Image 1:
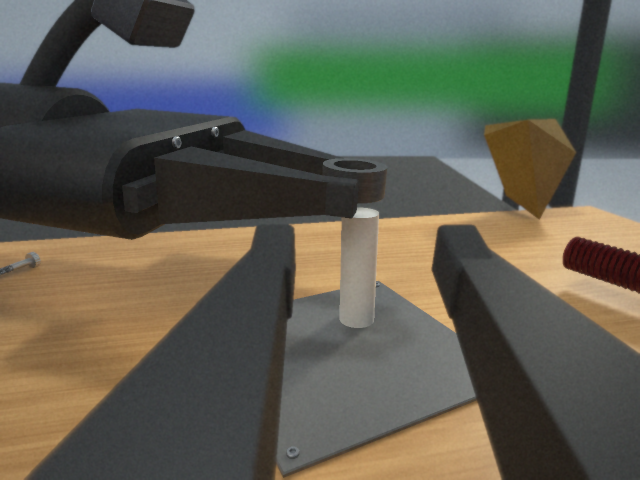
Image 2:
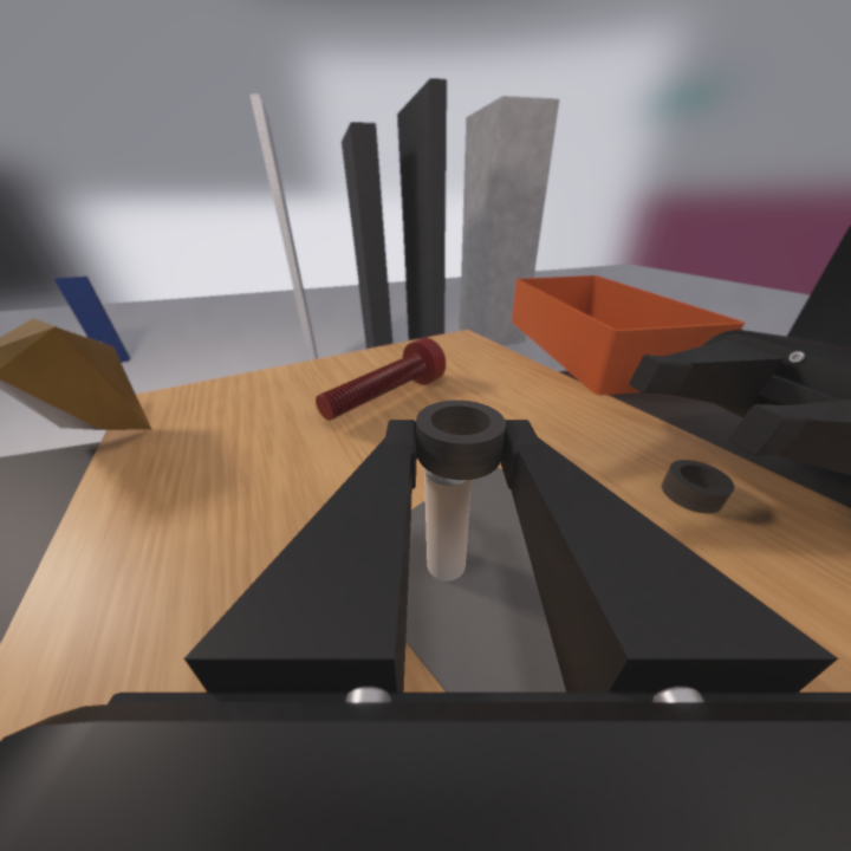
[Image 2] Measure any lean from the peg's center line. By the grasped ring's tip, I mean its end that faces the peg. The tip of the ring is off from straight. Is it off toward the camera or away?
toward

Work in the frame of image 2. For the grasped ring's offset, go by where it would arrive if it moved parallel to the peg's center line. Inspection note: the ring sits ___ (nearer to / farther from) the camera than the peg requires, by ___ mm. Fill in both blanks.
Nearer to, 2.7 mm

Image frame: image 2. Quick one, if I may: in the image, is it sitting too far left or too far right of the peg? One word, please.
right

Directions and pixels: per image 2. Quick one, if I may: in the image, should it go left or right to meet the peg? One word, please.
left
